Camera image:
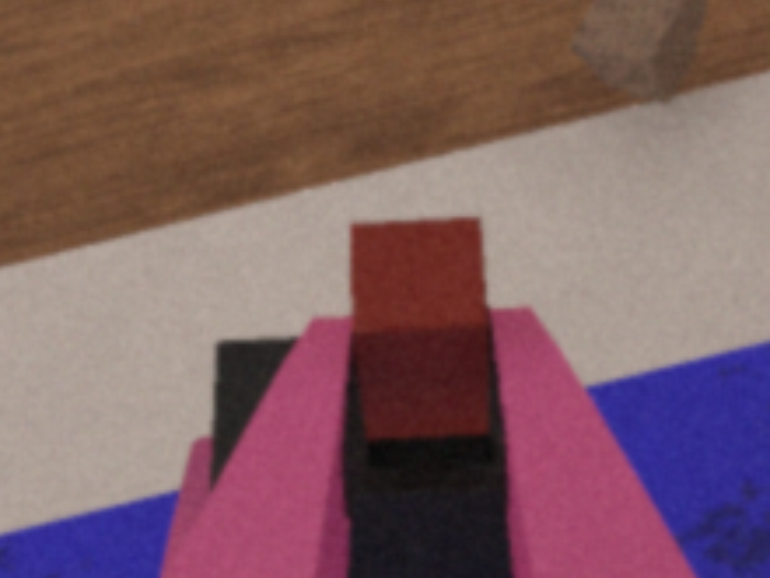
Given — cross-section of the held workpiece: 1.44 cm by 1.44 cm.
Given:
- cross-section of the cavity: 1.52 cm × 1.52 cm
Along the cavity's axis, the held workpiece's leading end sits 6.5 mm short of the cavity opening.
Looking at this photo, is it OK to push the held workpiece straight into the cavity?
Yes. It's lined up and straight, so push it straight in.
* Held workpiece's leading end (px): (425, 385)
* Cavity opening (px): (427, 412)
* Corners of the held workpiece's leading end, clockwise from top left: (365, 338), (482, 332), (488, 434), (367, 440)
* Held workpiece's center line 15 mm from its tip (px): (420, 316)
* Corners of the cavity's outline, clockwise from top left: (365, 363), (485, 357), (492, 463), (367, 469)
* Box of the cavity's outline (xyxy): [365, 357, 492, 469]
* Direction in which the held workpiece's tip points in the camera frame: [0.05, 0.51, 0.86]
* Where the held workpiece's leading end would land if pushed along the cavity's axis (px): (427, 412)
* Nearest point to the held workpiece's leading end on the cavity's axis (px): (425, 385)
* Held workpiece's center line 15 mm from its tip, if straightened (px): (420, 316)
